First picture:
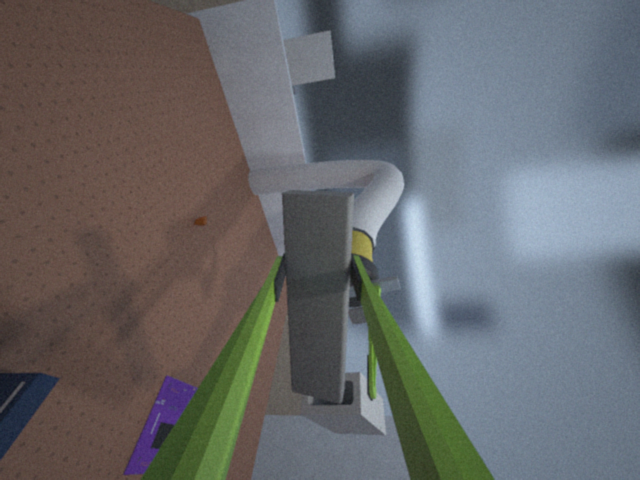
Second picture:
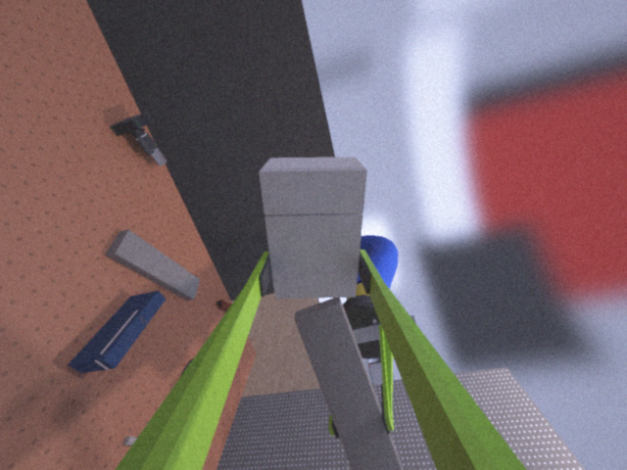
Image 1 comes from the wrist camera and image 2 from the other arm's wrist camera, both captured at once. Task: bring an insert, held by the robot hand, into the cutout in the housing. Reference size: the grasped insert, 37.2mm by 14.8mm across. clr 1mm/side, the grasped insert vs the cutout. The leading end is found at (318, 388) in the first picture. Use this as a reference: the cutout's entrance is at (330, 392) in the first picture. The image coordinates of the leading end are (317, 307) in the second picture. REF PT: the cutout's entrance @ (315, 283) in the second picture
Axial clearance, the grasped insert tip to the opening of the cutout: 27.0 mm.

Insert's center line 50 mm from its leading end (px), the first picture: (318, 332)
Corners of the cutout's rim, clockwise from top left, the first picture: (309, 381), (353, 380), (353, 405), (307, 405)
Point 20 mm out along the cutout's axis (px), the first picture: (320, 384)
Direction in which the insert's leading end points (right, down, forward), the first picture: [-0.01, 0.95, 0.32]
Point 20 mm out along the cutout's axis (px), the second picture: (315, 304)
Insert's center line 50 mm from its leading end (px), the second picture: (339, 366)
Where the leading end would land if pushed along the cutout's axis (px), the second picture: (317, 279)
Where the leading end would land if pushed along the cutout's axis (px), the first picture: (331, 398)
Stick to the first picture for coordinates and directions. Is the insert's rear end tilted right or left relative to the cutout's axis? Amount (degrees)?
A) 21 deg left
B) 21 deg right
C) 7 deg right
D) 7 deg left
B
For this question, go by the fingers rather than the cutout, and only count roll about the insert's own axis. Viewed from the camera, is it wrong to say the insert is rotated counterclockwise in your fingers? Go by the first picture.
Yes
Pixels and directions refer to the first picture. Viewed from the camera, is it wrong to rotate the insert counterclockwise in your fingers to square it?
No
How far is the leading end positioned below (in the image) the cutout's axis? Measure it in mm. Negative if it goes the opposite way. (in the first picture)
4.1
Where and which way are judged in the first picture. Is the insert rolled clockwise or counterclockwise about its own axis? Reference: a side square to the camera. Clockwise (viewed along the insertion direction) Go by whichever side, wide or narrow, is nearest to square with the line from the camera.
Clockwise
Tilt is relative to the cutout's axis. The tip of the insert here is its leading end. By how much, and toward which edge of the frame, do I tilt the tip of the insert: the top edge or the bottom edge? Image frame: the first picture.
22° toward the top edge
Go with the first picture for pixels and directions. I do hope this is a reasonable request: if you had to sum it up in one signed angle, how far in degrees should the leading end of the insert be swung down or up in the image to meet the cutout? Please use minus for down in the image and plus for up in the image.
+22°
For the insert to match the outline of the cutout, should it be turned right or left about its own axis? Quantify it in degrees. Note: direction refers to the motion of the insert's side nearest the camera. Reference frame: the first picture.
Right, 5 deg
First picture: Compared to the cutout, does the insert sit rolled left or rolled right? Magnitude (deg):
Left, 5 deg
